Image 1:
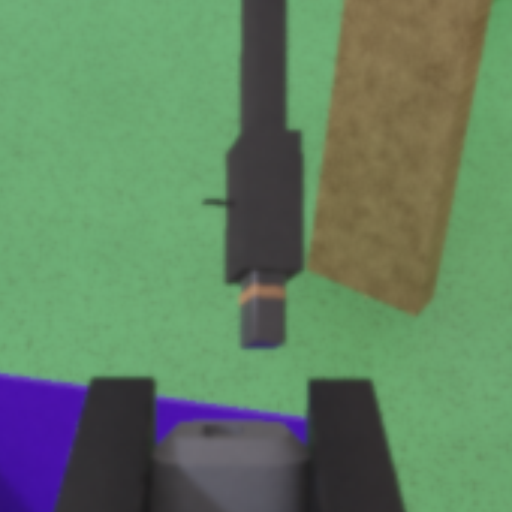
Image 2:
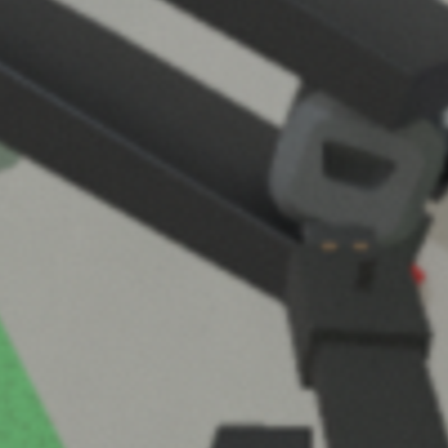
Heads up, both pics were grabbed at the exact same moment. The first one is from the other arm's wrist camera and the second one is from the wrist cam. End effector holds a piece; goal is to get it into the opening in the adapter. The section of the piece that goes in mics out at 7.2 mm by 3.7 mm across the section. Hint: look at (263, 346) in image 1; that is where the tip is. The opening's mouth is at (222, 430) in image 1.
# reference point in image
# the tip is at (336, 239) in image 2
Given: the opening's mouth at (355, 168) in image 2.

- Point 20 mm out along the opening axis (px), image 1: (224, 232)
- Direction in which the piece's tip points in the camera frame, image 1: [0.00, 0.96, -0.30]
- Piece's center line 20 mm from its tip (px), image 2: (364, 351)
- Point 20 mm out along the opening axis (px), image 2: (342, 256)
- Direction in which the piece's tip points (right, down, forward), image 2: [-0.19, -0.38, 0.91]
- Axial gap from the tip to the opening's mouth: 8.4 mm
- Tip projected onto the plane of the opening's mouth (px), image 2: (341, 202)
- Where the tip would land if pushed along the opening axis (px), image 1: (262, 430)
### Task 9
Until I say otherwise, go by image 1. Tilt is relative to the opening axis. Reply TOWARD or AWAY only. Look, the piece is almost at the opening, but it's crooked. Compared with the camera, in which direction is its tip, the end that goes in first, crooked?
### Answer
TOWARD
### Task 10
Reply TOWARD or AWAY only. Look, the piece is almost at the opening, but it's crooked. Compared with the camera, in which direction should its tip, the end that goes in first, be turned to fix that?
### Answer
AWAY
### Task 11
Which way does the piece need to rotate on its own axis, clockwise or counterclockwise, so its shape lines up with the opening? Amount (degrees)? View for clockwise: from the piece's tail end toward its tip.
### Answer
11° clockwise
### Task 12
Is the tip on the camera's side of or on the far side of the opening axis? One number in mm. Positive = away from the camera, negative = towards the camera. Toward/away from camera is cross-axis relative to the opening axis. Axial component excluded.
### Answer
0.1
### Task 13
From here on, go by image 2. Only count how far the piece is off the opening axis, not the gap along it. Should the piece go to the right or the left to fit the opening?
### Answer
It should go to the right.
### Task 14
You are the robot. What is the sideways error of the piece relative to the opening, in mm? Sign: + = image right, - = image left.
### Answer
-0.8 mm
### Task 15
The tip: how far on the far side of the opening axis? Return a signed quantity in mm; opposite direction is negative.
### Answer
4.1
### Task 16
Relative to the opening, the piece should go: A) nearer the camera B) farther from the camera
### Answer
A
